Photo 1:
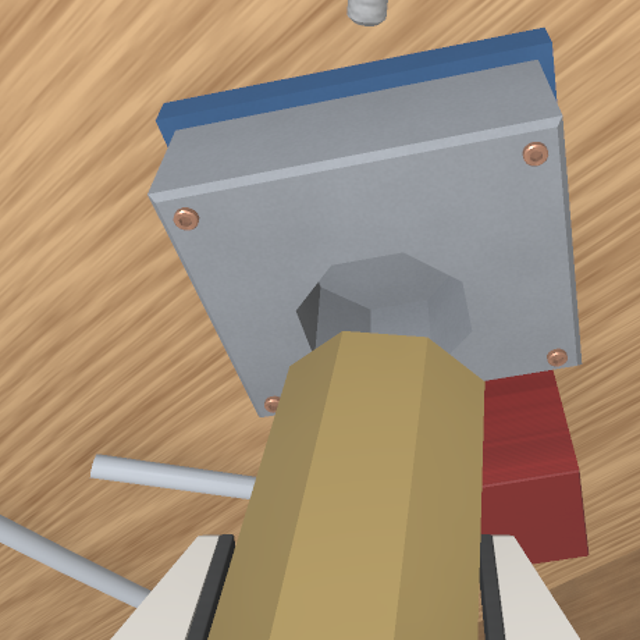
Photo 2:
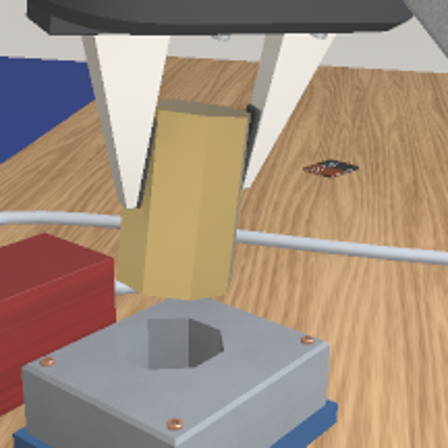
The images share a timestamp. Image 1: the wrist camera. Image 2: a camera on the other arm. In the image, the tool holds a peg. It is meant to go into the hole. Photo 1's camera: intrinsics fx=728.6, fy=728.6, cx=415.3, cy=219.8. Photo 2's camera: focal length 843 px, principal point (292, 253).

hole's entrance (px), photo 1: (385, 321)
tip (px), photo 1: (387, 399)
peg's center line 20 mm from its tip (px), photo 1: (370, 503)
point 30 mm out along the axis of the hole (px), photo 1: (388, 444)
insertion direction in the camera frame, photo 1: [-0.05, -0.59, 0.80]
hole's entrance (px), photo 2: (169, 342)
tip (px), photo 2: (175, 280)
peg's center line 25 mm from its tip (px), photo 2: (182, 201)
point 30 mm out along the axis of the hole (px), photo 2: (169, 256)
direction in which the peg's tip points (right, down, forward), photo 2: [-0.13, 0.96, 0.26]
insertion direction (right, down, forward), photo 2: [-0.05, 0.92, 0.38]
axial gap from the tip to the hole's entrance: 22.8 mm
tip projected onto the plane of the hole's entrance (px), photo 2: (175, 345)
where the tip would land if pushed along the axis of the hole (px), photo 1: (385, 310)
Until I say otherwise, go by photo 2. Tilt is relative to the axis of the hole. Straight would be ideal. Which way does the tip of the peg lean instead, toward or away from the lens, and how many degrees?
Toward the lens, 6.2°
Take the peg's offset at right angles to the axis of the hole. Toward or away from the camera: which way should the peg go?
Away from the camera
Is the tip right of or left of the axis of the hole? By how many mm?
1.8 mm right
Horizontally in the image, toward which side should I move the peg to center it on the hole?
The left.
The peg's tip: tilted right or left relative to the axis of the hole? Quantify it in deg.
5.7° left
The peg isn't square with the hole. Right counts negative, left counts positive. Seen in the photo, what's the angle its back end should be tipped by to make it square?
5.7°
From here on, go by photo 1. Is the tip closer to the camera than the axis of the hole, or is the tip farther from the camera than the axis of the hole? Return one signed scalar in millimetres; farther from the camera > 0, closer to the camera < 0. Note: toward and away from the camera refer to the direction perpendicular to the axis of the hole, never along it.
-3.0
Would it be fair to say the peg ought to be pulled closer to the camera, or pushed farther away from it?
pushed
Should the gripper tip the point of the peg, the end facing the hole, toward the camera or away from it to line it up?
Away from it
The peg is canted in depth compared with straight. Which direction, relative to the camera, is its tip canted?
Toward the camera
